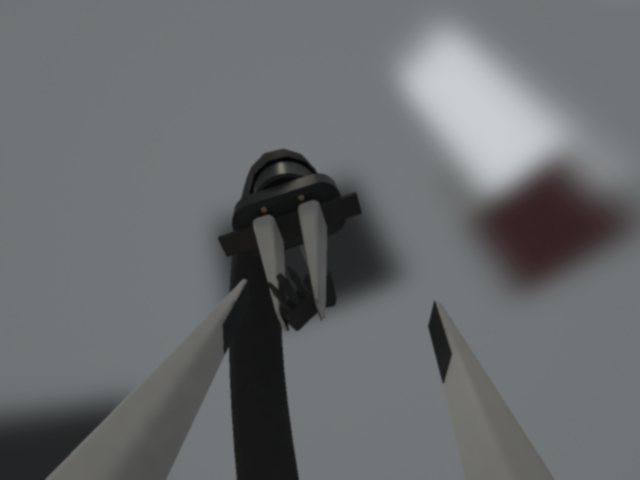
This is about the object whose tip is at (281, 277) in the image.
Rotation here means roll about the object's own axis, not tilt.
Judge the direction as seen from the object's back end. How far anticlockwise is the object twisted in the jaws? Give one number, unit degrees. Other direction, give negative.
-30.6
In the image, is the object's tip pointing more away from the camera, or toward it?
Toward
